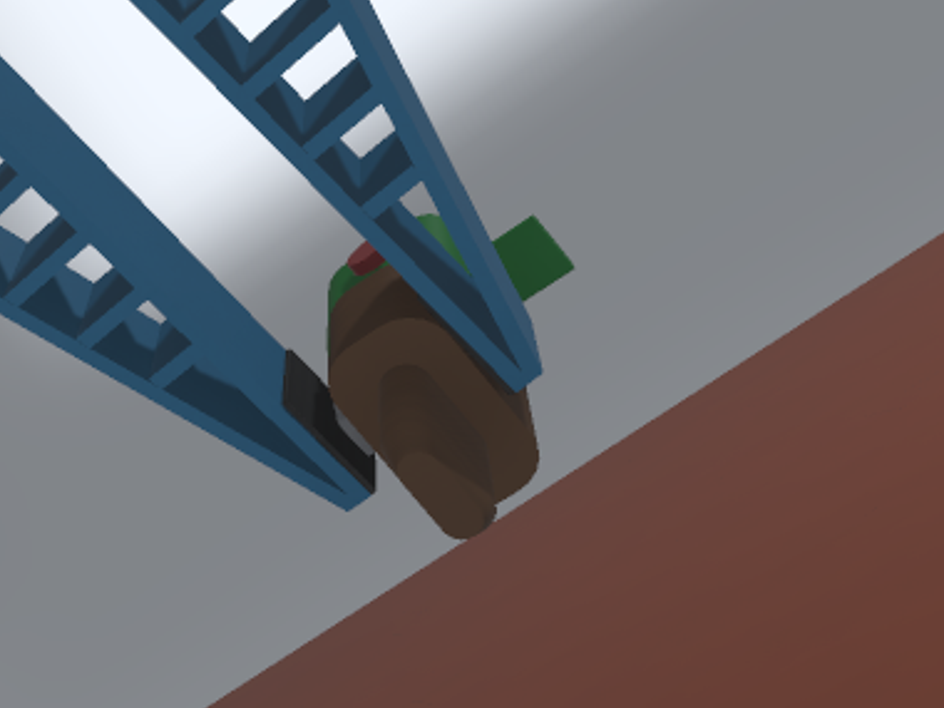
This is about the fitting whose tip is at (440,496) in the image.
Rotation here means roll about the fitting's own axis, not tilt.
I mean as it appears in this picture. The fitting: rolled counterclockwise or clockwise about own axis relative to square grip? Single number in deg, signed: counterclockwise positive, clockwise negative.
-4
